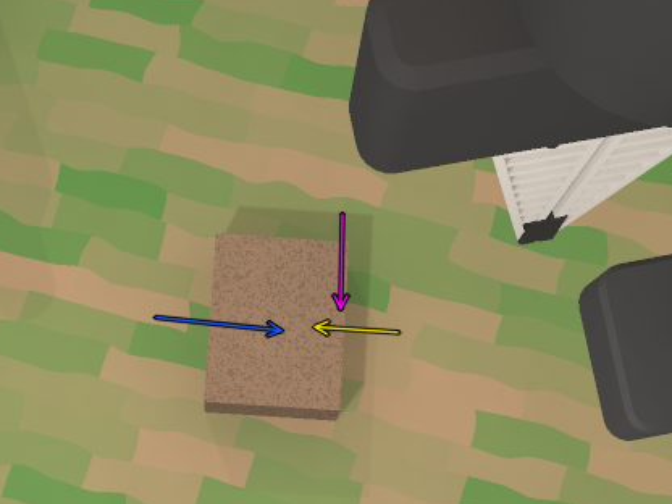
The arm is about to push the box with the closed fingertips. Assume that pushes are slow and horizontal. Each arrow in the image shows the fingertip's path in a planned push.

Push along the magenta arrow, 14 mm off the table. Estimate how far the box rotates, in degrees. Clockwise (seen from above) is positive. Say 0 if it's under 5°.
27

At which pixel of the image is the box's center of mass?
(276, 327)

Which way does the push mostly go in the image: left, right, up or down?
down

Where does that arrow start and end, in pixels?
From (342, 213) to (340, 308)
